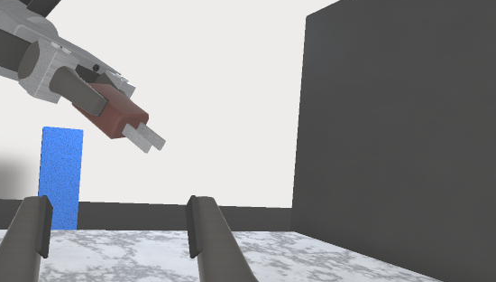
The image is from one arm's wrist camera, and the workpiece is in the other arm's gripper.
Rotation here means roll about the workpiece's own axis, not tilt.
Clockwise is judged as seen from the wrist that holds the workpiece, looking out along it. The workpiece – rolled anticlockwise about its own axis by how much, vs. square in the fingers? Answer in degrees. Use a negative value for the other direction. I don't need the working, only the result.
-12

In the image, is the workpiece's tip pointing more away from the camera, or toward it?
toward

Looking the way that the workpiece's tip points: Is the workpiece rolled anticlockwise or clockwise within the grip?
clockwise
